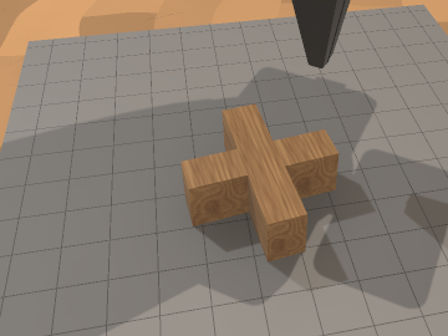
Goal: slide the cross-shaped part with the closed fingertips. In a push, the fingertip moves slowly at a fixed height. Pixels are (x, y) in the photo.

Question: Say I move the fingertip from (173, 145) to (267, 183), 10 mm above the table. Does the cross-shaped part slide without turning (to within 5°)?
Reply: Yes
